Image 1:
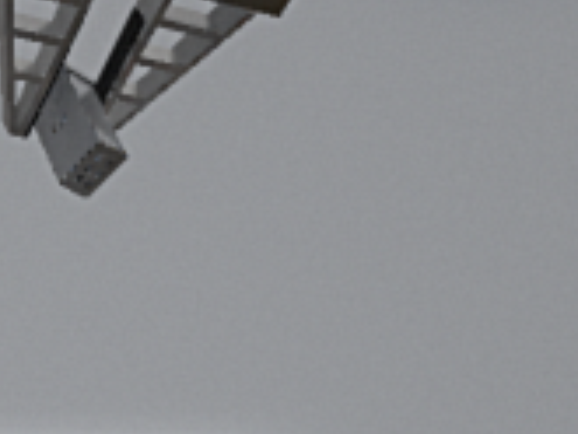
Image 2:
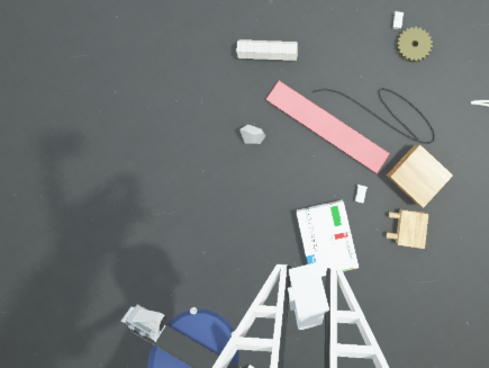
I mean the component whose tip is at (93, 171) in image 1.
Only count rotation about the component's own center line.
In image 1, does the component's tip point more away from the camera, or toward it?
Toward
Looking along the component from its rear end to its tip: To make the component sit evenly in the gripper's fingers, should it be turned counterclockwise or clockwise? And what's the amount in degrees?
Clockwise, 17.1°
